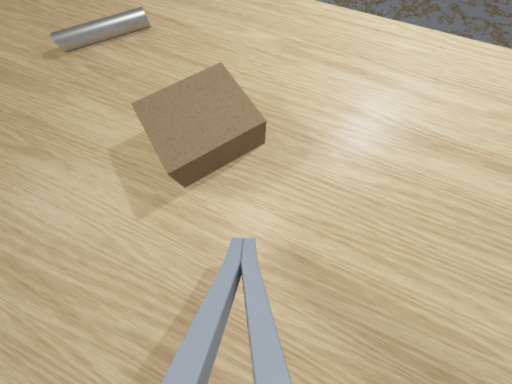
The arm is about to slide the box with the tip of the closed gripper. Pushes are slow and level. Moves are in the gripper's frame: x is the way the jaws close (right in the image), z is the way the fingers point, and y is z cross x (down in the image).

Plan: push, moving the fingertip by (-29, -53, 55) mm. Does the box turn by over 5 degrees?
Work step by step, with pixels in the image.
The push goes from (243, 245) to (211, 147).
In the image, it goes mostly up.
The center of mass is at (203, 124).
The push's line passes through the center of mass.
Pushing up, through the center of mass, slides it with almost no turn.
Answer: No

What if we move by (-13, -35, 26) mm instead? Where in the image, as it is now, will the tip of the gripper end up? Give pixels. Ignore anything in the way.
(226, 182)

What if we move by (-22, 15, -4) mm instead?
(212, 264)
